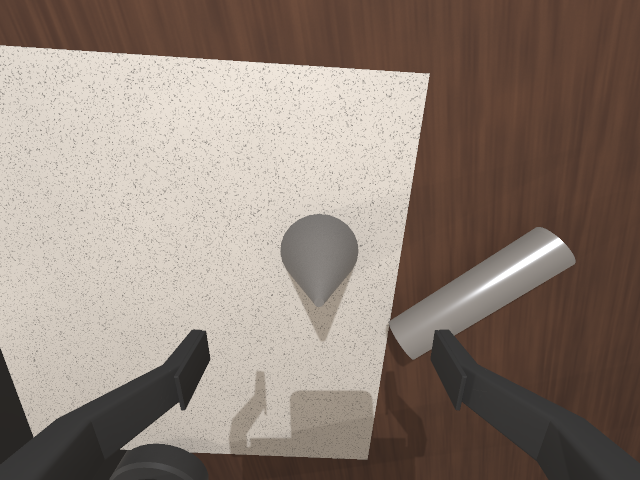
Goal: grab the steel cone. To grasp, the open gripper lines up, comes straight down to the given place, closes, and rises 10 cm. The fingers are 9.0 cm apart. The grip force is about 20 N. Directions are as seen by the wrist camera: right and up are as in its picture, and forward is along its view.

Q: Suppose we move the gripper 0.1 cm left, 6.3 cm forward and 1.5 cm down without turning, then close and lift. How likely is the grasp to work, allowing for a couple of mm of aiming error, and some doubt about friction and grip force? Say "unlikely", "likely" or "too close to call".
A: unlikely
